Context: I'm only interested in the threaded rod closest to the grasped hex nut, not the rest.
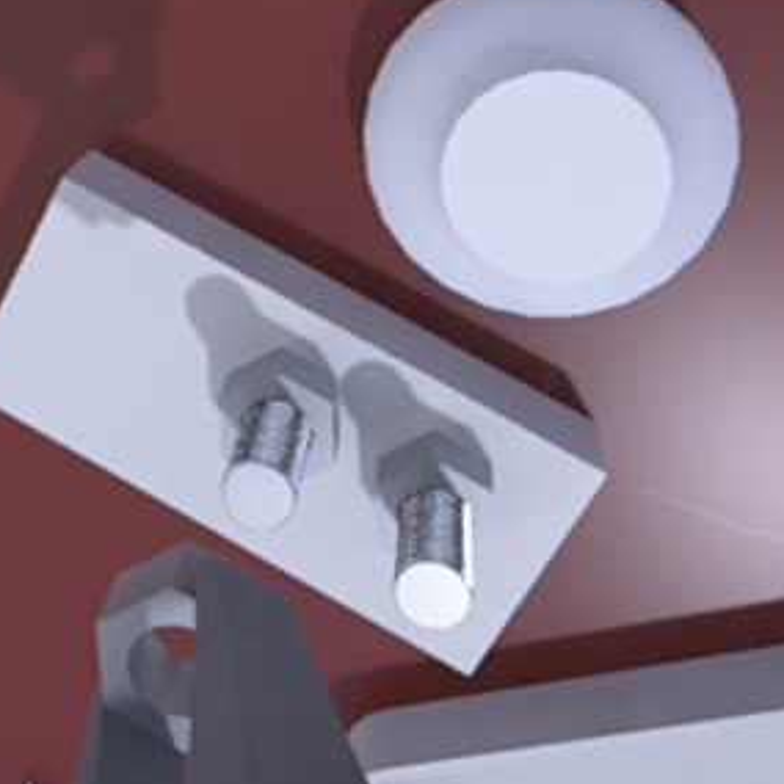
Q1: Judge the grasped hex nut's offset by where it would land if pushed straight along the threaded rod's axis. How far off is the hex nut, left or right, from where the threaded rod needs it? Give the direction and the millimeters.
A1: 3.5 mm left
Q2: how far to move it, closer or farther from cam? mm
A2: farther, 2.7 mm
